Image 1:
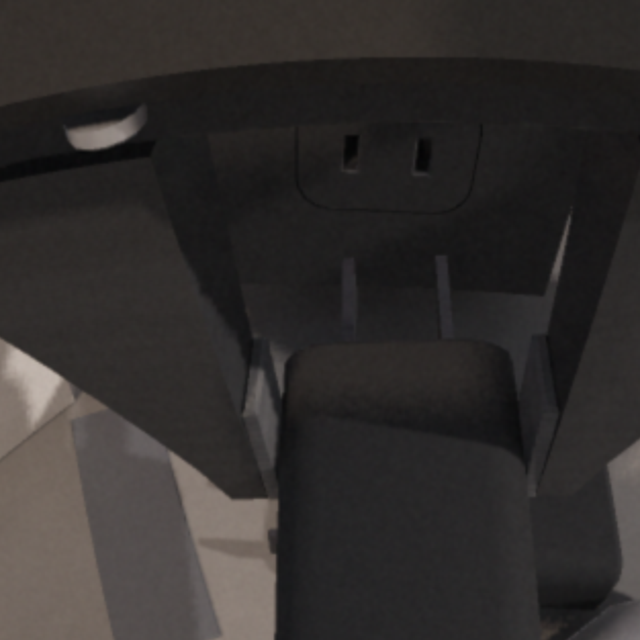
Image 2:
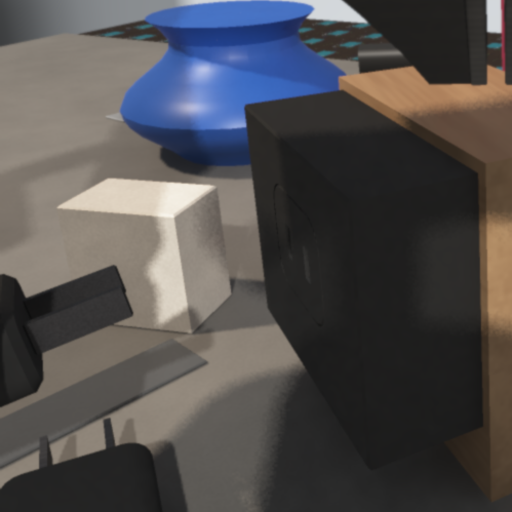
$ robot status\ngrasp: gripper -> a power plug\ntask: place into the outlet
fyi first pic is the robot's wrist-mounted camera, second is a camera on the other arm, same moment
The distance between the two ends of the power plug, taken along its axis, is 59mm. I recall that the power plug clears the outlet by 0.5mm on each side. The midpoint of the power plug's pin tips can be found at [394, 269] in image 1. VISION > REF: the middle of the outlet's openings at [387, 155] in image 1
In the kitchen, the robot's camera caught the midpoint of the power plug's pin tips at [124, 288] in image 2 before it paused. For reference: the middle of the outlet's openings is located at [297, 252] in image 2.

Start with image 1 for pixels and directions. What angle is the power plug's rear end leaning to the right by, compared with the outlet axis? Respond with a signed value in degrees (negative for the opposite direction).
-0.7
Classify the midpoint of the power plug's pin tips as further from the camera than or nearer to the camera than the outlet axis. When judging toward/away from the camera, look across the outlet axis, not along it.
Nearer
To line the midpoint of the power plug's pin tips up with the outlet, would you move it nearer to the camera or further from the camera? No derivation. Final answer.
Further
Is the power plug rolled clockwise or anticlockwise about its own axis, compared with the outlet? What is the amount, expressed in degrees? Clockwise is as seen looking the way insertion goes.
5.7 deg anticlockwise
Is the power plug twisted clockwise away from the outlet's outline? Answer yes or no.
No
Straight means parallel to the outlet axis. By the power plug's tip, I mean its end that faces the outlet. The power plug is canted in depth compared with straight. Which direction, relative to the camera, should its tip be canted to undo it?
Away from the camera
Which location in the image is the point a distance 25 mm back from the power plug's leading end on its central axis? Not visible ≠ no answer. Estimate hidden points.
[400, 421]
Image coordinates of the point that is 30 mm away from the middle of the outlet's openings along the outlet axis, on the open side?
[392, 256]
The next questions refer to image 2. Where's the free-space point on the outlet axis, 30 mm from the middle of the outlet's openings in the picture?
[151, 288]
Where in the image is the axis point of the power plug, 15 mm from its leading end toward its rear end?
[42, 321]
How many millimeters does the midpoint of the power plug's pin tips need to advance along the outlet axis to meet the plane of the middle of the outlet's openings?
35 mm
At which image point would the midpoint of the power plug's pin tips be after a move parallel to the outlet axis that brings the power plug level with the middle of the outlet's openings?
[297, 247]
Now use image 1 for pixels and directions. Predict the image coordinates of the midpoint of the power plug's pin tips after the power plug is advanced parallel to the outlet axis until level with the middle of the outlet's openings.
[388, 148]
